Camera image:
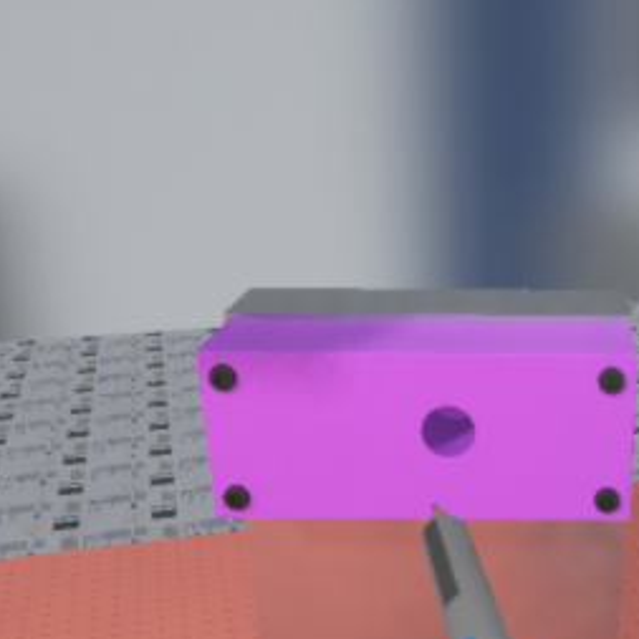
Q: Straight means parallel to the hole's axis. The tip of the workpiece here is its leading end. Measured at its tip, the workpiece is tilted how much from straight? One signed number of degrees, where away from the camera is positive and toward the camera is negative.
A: +7°

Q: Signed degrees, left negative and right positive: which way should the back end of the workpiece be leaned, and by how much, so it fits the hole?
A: -10°

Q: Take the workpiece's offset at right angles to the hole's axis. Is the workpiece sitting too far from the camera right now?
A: Yes
